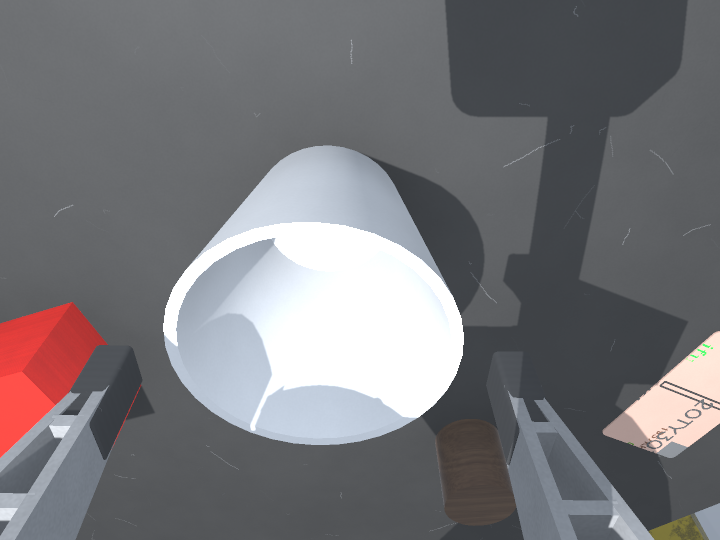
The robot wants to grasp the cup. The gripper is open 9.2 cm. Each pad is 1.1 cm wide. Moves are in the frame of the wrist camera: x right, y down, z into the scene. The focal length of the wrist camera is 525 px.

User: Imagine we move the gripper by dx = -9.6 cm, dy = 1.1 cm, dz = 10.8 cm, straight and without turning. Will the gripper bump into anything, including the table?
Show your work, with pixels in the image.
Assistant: Path of the gripper's tip: (314, 366) to (130, 348)
Height above the table: 9.4 cm to 1.2 cm
After 2.2 cm, a finger hits the cup at (450, 380).
Answer: Yes.
